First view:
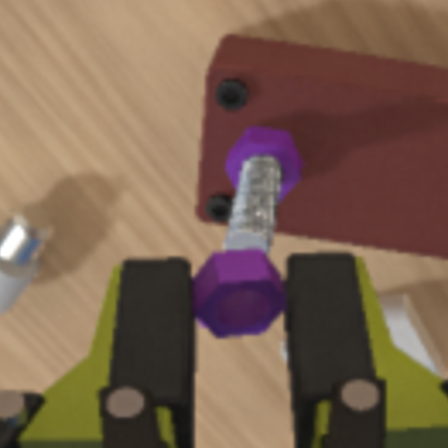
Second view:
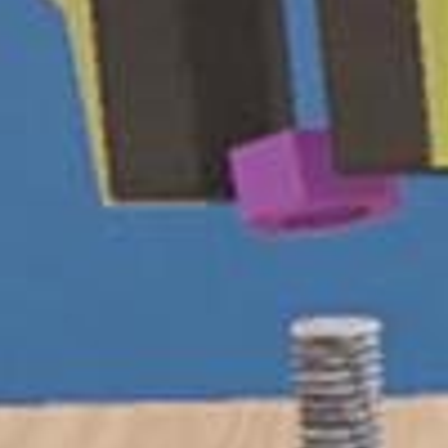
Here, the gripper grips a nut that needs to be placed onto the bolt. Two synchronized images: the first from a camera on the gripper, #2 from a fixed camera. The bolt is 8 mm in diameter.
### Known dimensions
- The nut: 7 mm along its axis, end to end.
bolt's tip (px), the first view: [246, 249]
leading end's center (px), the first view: [234, 277]
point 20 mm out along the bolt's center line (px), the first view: [230, 328]
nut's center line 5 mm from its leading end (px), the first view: [240, 300]
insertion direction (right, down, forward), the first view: [0.12, -0.58, 0.81]
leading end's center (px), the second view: [325, 217]
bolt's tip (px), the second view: [335, 323]
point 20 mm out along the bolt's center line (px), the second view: [325, 102]
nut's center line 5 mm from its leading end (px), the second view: [314, 163]
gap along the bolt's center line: 10 mm
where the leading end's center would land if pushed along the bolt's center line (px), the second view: [329, 326]
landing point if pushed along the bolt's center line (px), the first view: [242, 240]

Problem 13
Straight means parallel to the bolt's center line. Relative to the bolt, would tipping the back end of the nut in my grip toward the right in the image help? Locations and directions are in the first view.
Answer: No

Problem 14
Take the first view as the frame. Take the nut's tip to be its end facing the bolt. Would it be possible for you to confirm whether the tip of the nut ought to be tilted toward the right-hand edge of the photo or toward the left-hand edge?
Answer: It ought to be tilted toward the right-hand edge.

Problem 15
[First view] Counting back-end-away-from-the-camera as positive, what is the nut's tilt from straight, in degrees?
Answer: 6.2 degrees

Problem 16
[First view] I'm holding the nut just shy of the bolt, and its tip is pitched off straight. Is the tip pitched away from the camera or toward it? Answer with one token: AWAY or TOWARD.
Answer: TOWARD

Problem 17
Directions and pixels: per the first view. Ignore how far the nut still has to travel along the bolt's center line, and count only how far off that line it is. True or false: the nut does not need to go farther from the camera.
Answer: False

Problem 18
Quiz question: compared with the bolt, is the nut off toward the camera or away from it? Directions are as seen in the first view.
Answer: Toward it

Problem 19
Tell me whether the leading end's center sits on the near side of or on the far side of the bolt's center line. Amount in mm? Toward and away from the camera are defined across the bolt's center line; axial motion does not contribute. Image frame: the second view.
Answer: near side, 2 mm

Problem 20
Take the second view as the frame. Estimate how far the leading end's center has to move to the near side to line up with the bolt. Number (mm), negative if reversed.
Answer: -2

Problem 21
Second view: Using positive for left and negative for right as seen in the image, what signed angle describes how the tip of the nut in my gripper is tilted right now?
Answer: -8.0°

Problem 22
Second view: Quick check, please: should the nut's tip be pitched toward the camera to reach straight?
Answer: No

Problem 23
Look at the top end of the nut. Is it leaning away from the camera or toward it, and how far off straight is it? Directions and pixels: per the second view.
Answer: Away from the camera, 17.8 degrees
